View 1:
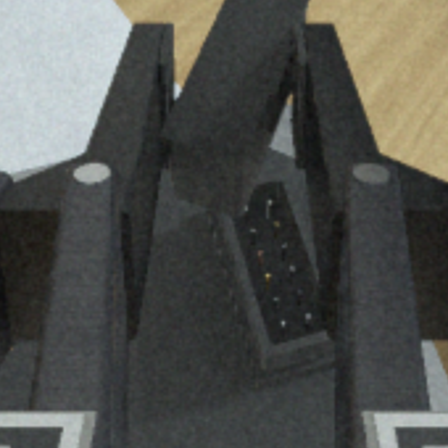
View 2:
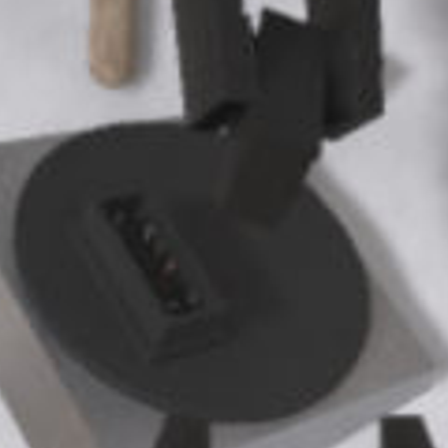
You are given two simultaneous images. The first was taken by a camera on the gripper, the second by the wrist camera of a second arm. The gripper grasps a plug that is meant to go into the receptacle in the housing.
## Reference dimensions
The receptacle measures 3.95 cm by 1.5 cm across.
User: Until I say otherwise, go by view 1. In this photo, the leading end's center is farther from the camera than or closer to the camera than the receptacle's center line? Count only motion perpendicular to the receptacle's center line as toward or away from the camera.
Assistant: farther
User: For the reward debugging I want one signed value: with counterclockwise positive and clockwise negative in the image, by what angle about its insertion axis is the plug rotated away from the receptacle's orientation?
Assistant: -36°
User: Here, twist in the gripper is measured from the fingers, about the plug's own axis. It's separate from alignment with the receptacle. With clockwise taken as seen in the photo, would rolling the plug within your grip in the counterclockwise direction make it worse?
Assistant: No
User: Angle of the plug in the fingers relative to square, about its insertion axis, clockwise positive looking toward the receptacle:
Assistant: +20°
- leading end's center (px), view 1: [240, 126]
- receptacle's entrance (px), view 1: [276, 257]
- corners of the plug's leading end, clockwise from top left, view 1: [239, 43], [303, 62], [241, 220], [170, 196]
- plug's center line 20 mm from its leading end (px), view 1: [240, 70]
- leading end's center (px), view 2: [252, 161]
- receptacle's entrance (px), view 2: [157, 253]
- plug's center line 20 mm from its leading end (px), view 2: [283, 93]
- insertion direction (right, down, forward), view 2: [-0.38, 0.48, 0.79]
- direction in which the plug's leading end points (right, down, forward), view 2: [-0.37, 0.48, 0.80]
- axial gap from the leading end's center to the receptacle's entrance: 44.7 mm
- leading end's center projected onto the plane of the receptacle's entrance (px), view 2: [195, 282]
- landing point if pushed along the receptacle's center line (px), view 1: [241, 221]
